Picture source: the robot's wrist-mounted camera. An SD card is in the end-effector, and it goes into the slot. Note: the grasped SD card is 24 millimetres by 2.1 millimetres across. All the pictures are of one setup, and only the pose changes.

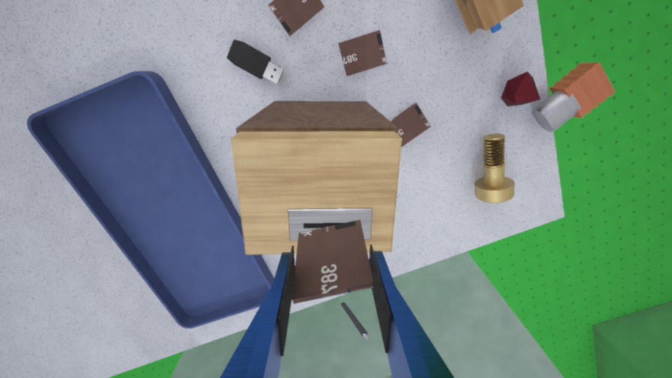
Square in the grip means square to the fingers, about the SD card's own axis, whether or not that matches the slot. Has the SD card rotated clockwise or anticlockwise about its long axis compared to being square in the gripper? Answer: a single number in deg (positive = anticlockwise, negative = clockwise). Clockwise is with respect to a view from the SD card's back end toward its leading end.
+14
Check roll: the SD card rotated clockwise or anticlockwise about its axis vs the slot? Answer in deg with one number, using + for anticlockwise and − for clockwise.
+14
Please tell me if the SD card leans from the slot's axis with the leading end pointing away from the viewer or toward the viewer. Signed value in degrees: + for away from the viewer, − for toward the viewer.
-6
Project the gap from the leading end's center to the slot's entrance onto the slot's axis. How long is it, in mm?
20.2 mm

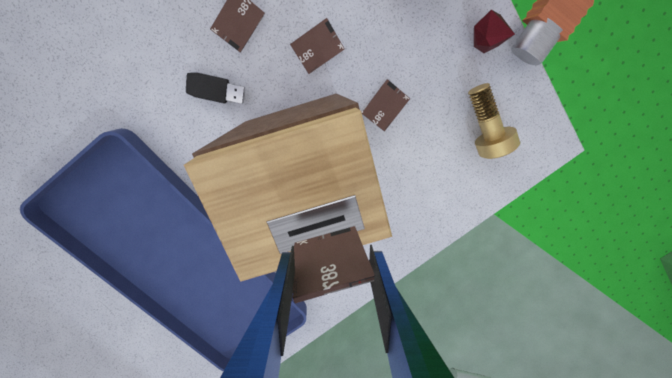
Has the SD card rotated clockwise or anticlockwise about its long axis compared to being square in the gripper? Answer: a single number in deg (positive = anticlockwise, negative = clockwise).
+14
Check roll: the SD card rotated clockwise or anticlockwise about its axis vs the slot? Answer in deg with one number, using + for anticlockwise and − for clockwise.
-2
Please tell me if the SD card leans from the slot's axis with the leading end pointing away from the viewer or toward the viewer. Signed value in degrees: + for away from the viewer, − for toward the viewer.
+1
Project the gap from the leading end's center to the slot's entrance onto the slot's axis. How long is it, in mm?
10.5 mm

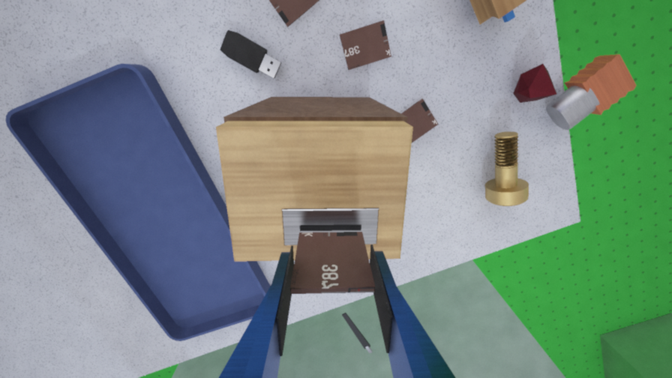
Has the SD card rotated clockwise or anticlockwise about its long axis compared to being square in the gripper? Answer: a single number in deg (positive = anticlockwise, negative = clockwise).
0
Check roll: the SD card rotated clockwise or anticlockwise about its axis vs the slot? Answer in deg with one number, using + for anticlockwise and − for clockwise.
0
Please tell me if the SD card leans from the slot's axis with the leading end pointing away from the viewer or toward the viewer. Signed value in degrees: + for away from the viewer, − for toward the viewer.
0
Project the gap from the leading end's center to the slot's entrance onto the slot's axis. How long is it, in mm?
5.1 mm

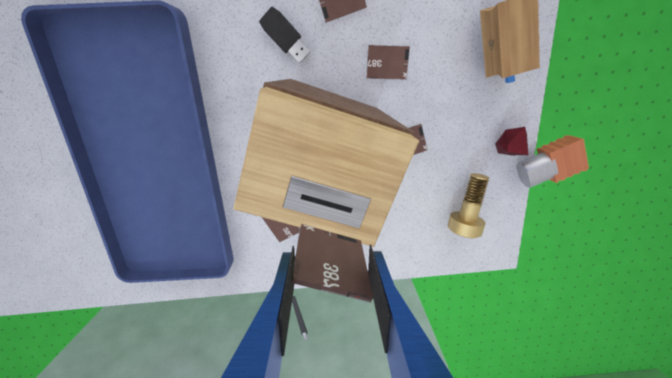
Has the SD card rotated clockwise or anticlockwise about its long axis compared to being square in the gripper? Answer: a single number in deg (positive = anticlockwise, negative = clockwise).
-18
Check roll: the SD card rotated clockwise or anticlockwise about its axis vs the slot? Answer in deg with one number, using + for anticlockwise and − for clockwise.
-1
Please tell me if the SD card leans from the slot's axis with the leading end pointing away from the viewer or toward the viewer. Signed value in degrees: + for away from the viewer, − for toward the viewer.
0
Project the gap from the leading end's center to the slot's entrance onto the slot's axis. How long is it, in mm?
25.2 mm

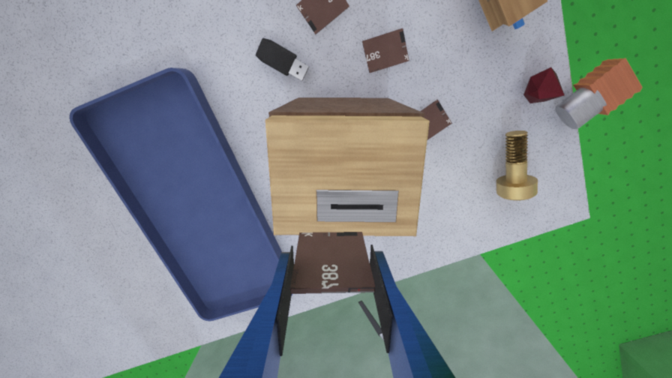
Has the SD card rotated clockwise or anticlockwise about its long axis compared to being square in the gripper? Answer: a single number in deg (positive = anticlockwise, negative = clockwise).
0
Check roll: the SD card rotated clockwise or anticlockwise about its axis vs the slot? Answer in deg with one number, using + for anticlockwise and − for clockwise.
0
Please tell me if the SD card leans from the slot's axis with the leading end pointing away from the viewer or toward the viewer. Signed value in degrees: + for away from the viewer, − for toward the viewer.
-1
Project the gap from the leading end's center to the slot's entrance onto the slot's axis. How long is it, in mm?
27.0 mm

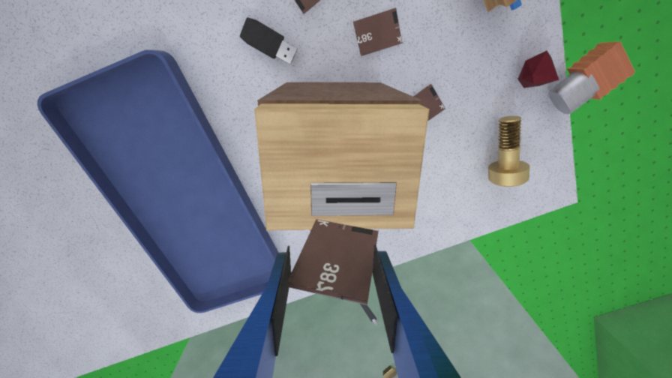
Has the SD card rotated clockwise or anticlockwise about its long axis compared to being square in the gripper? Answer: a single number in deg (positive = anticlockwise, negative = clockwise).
-3
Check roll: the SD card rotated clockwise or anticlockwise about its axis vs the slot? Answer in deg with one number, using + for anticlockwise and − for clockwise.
-4
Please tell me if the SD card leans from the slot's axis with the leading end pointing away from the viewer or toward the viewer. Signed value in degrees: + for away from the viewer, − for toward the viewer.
-5
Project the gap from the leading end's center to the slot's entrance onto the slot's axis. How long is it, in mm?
22.9 mm

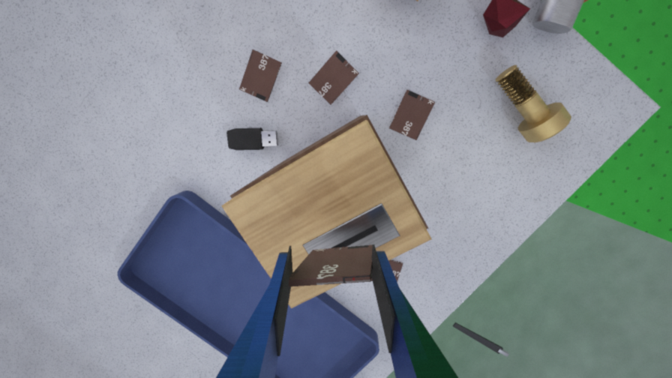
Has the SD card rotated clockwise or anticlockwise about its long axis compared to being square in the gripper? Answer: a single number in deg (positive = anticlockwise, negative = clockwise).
+7
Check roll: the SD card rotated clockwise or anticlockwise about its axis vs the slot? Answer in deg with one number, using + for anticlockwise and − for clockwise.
-22
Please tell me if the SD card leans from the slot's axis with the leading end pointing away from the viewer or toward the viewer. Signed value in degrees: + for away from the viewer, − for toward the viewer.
+9
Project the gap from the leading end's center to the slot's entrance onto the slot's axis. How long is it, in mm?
10.5 mm

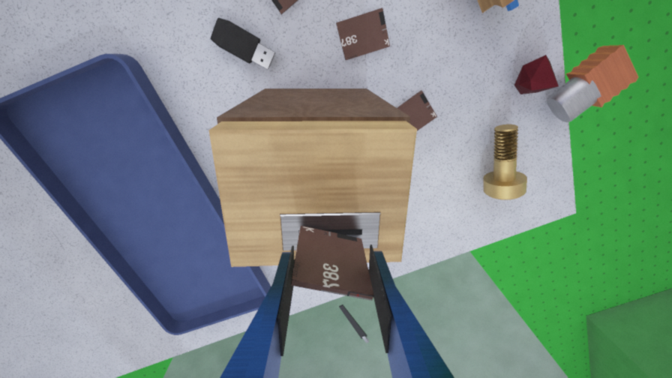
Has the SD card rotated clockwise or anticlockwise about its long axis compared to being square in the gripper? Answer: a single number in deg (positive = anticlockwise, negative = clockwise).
-14
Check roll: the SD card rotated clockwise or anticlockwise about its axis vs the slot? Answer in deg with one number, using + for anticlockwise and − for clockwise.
-14
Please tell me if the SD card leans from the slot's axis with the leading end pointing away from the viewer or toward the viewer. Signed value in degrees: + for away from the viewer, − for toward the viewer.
+3
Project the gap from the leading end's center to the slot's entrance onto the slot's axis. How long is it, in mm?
1.2 mm
